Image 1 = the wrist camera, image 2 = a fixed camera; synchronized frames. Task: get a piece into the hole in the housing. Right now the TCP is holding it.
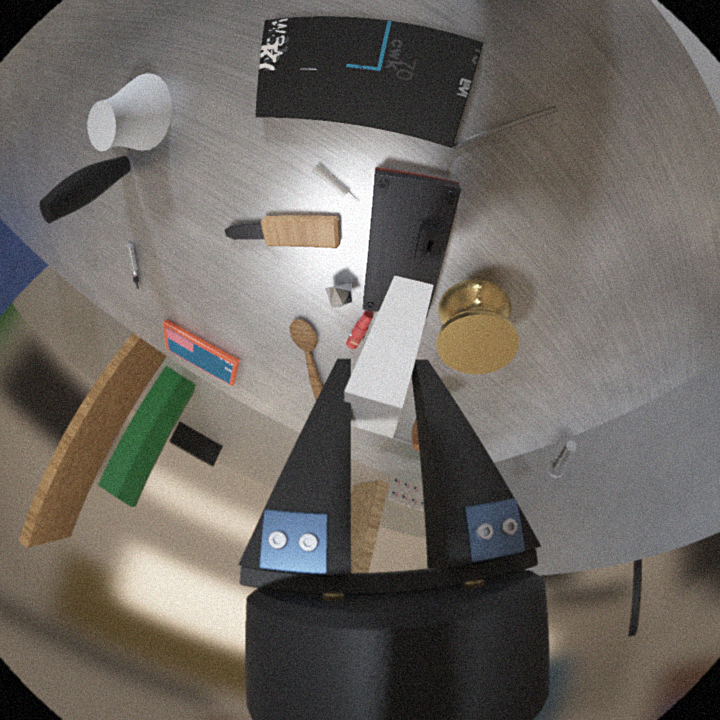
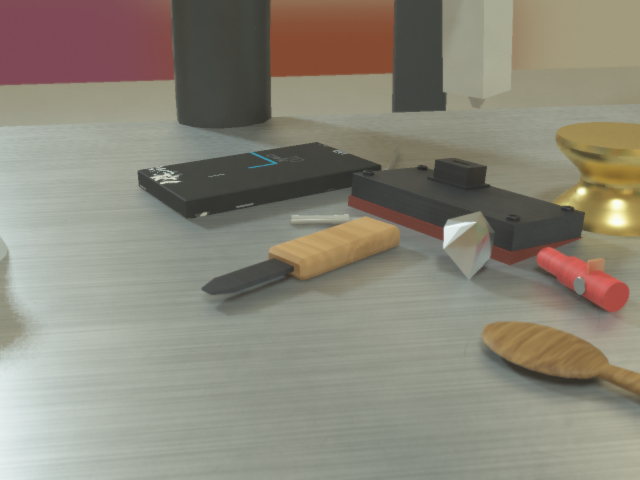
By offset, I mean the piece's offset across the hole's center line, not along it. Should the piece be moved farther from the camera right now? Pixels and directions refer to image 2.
Yes
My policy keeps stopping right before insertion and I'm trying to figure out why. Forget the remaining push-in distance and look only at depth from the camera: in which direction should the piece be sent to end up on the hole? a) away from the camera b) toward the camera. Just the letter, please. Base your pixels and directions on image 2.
a
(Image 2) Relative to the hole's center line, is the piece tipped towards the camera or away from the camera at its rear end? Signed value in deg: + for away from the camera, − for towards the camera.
-9
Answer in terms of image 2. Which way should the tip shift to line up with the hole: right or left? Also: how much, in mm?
Left, 3.9 mm
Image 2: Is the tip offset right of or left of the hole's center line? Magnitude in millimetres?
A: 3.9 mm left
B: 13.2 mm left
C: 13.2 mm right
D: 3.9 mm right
D
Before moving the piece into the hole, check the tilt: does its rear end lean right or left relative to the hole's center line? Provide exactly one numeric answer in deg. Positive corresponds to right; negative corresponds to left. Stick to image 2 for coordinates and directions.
-7
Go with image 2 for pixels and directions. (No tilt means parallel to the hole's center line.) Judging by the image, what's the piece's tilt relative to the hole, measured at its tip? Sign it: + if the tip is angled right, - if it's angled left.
7°
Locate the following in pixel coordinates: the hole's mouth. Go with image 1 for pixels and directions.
[429, 248]
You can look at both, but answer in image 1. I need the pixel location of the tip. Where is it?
[413, 290]
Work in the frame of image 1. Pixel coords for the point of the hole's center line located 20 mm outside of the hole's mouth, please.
[432, 265]
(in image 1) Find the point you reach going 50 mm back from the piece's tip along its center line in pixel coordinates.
[390, 358]
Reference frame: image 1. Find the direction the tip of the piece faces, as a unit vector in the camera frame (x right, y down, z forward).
[0.31, -0.73, 0.61]
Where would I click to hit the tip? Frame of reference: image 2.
[476, 107]
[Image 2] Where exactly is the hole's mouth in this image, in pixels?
[460, 162]
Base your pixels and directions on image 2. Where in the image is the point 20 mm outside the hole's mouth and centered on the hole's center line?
[466, 122]
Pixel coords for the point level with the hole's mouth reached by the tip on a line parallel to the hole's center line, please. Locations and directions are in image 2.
[468, 169]
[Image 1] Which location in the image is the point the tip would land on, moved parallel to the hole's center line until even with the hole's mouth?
[412, 263]
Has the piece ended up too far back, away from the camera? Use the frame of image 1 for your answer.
Yes
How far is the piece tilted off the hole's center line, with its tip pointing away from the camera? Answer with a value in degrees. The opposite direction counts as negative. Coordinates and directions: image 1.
2
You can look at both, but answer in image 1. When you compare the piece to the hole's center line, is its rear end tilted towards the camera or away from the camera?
Towards
